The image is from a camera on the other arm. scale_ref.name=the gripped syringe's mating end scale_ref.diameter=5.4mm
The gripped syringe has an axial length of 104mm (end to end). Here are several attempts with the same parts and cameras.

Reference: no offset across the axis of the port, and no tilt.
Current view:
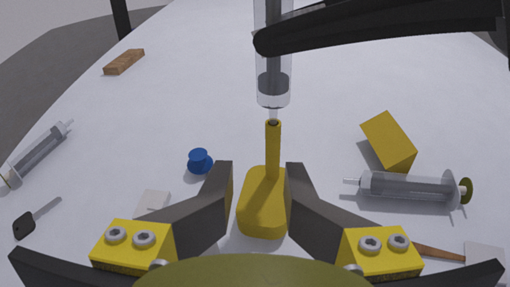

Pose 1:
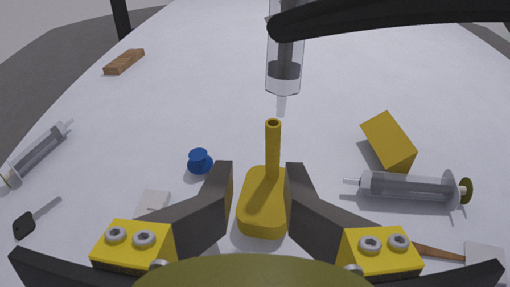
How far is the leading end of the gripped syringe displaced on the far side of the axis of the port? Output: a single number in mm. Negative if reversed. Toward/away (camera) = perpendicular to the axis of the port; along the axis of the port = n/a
-6.7

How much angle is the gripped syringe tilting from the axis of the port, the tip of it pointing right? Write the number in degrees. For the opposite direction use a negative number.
-3

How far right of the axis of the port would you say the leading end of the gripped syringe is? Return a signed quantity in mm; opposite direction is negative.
3.7
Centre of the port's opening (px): (273, 122)
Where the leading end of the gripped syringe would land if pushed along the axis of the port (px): (279, 130)

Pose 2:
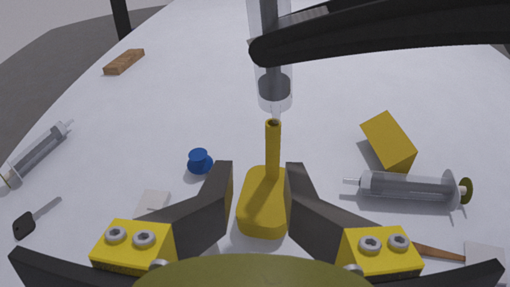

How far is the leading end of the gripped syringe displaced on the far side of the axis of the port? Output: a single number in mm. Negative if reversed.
-0.5

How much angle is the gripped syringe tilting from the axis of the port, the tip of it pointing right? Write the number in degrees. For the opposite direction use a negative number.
3

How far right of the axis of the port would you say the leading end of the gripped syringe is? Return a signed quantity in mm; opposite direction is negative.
1.9
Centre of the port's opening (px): (273, 122)
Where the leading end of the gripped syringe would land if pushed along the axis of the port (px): (276, 123)
